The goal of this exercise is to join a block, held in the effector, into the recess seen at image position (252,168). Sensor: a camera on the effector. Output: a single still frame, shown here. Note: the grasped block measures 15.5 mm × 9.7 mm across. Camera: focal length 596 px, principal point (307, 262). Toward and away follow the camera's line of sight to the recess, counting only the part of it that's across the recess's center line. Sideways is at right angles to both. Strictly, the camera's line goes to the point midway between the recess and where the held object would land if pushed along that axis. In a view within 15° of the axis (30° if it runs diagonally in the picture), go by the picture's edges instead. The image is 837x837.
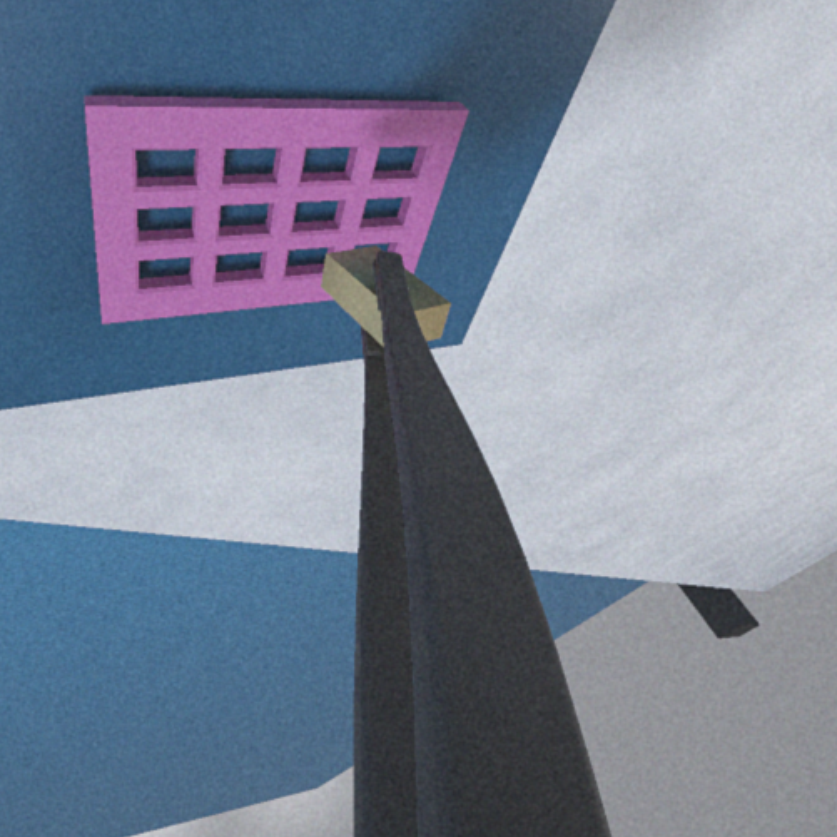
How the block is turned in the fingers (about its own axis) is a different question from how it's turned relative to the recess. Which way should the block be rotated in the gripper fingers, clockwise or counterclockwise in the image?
Counterclockwise
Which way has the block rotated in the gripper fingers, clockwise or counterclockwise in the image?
Clockwise
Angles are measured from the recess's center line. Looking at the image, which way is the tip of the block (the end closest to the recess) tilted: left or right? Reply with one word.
left
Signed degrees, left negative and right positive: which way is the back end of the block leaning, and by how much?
+14°
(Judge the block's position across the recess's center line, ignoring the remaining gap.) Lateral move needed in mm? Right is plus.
-11.4 mm
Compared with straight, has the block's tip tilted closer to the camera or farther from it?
Farther from the camera.
